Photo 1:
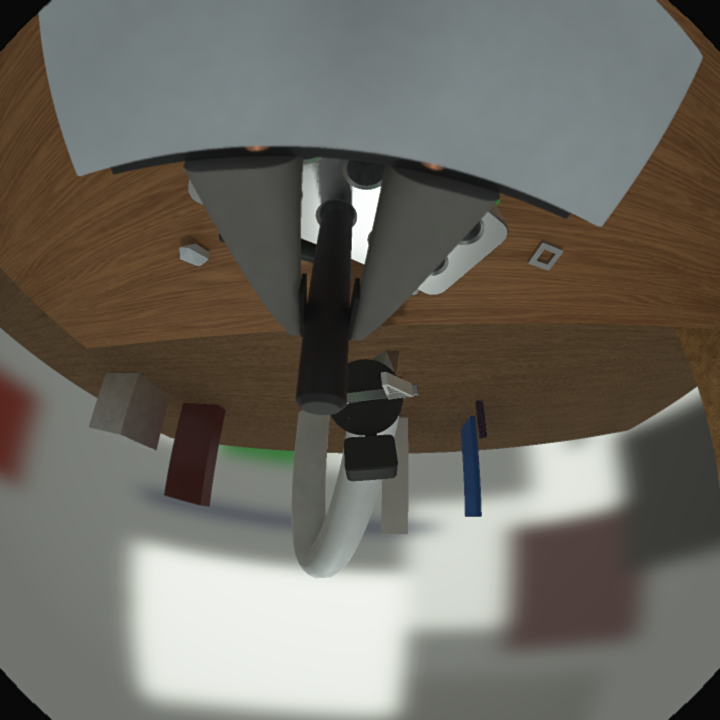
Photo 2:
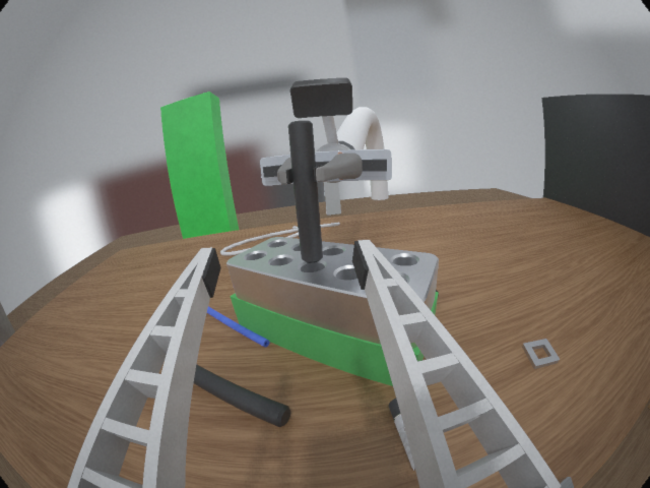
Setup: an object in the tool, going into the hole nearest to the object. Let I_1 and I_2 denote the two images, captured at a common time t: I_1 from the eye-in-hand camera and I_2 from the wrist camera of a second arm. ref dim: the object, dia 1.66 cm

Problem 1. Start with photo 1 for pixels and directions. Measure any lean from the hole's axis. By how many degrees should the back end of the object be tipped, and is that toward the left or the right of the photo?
2°, toward the left.
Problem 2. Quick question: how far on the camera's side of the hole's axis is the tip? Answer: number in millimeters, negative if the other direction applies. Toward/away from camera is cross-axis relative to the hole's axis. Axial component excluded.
1
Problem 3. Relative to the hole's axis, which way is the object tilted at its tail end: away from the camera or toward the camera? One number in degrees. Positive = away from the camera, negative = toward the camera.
1
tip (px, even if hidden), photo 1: [336, 220]
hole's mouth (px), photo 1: [336, 216]
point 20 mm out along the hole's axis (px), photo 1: [332, 238]
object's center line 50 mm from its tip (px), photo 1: [329, 289]
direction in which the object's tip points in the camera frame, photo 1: [0.01, -0.88, 0.48]
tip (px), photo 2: [312, 259]
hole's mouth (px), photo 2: [312, 265]
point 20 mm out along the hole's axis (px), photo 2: [308, 241]
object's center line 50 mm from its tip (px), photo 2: [306, 194]
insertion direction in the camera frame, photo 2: [0.10, 0.93, 0.35]
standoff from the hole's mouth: 5 mm
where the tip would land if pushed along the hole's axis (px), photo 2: [313, 265]
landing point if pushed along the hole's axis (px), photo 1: [337, 215]
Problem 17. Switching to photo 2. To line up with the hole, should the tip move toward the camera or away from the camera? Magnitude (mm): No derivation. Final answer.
toward, 1 mm
